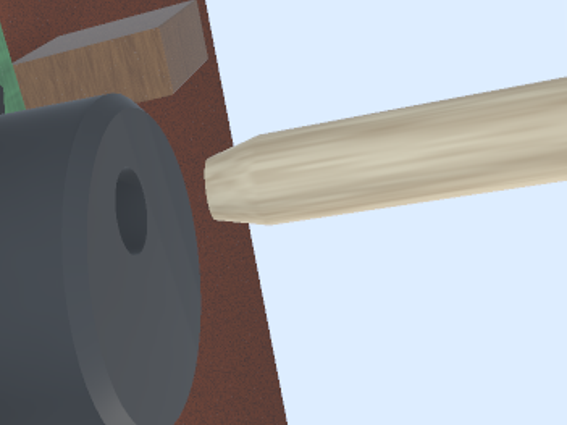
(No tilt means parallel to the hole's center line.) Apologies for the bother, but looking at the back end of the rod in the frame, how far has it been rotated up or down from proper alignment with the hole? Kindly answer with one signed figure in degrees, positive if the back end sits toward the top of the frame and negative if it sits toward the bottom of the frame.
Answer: +2°
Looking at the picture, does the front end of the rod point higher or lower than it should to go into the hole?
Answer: lower
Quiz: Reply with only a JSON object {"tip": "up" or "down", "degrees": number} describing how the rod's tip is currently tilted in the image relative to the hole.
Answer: {"tip": "down", "degrees": 2}
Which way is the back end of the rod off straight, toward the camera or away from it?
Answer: Away from the camera, by 4°.
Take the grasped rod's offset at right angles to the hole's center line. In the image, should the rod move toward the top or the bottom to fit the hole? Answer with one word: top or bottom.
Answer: bottom
